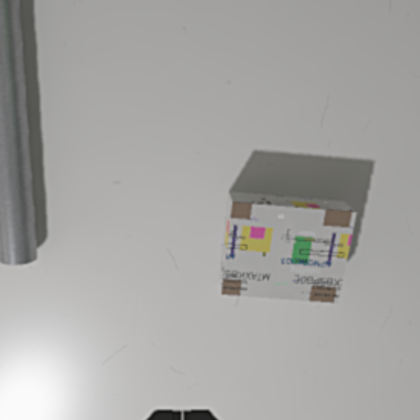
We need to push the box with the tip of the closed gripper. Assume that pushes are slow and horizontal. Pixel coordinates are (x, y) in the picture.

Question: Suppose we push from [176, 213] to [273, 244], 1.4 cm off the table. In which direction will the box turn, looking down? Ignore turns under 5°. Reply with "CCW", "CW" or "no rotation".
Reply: no rotation

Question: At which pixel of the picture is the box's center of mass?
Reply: [283, 247]

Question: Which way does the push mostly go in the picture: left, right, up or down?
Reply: right
